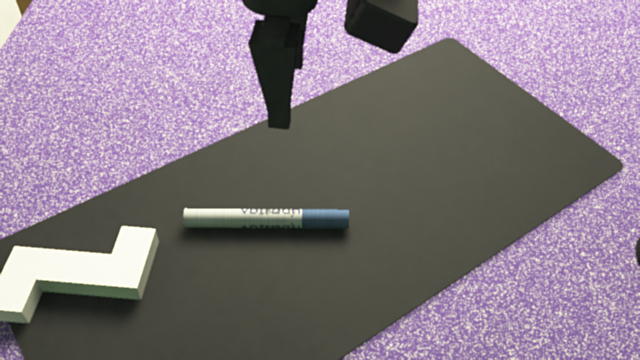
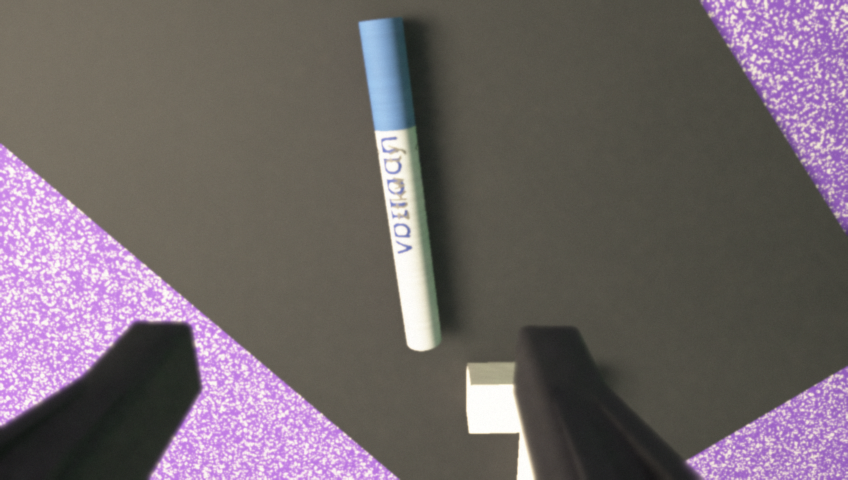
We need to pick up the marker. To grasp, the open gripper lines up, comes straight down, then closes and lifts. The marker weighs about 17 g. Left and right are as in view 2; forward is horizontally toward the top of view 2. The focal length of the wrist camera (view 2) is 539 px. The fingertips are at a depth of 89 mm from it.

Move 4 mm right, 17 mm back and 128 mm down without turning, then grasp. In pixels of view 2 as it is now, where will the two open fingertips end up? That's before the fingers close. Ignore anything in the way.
(340, 207) and (471, 209)

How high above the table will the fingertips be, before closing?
21 mm

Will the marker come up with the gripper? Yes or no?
No
